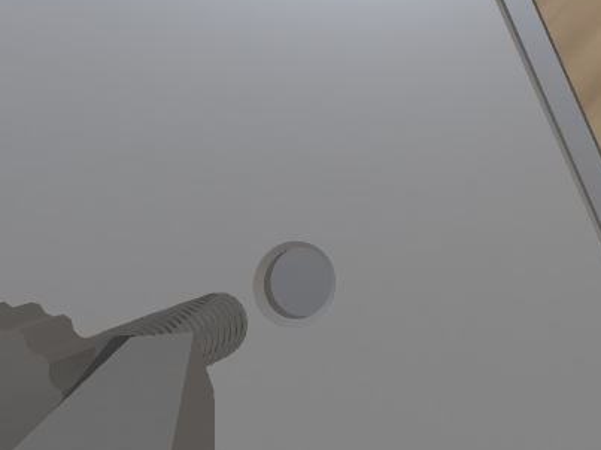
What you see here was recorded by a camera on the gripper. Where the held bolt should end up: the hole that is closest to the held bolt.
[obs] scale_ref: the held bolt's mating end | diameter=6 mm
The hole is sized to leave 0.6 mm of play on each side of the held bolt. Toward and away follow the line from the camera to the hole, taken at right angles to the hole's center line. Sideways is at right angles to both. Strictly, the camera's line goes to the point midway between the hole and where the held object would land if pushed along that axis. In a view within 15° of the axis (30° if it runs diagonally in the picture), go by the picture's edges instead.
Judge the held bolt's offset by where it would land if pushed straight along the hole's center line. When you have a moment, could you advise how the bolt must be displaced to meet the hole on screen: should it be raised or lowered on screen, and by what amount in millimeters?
Raised, 1 mm

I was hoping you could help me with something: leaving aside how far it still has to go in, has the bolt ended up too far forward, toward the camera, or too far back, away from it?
back

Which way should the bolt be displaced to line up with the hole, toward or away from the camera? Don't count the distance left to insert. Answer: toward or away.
toward
